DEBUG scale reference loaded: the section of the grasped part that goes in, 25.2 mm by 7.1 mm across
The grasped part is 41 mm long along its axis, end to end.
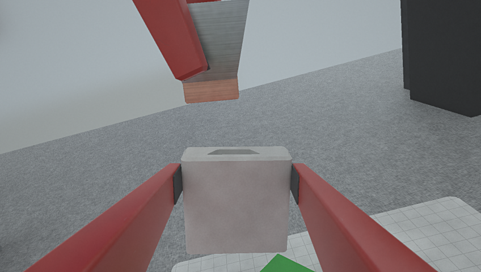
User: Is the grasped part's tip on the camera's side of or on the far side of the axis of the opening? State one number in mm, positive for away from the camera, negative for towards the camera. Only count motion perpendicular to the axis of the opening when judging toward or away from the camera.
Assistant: 1
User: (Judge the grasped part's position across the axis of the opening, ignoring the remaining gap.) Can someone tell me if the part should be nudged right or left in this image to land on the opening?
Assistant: It should be nudged right.
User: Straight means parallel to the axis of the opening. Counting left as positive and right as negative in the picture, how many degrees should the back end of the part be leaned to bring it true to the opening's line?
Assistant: -5°
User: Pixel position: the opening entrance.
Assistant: [233, 151]
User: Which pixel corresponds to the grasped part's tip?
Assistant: [212, 100]
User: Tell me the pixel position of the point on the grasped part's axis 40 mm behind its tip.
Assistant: [202, 10]
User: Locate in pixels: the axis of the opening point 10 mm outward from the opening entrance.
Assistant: [233, 132]
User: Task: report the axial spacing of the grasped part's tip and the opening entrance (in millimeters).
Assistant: 26 mm
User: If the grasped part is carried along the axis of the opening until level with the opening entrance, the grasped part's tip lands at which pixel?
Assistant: [213, 151]
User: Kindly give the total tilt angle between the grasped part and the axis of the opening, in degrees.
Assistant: 5°
